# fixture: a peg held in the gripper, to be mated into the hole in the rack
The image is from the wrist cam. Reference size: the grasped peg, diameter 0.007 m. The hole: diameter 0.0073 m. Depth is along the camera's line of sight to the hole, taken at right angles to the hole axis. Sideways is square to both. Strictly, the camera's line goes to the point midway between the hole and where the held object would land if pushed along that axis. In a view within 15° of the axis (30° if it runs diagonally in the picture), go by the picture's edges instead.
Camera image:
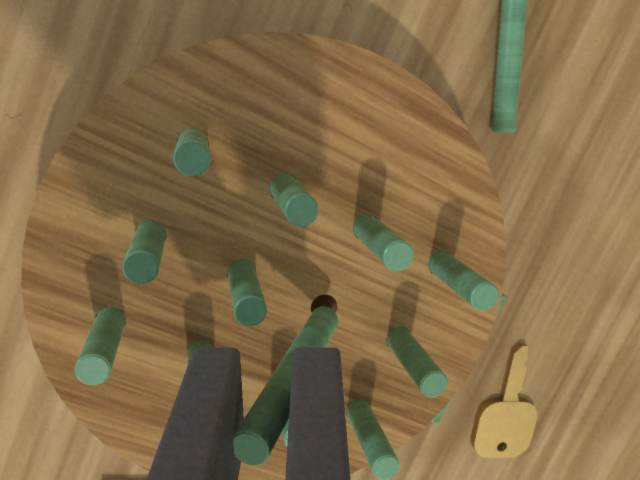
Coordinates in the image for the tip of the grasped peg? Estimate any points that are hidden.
(325, 318)
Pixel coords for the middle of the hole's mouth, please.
(324, 307)
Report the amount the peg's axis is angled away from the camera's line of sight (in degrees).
30°
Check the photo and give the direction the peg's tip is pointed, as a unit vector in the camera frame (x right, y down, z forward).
[0.26, -0.31, 0.91]
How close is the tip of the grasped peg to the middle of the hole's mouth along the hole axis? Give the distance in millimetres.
9.2 mm
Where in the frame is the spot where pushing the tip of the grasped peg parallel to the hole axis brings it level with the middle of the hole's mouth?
(317, 304)
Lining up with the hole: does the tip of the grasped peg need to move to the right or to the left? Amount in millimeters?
Right, 1.2 mm
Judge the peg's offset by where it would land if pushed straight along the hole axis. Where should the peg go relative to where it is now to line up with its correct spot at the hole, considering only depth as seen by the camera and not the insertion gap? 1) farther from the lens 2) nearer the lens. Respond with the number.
1
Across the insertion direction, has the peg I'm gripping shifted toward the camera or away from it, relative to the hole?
It has shifted toward the camera.
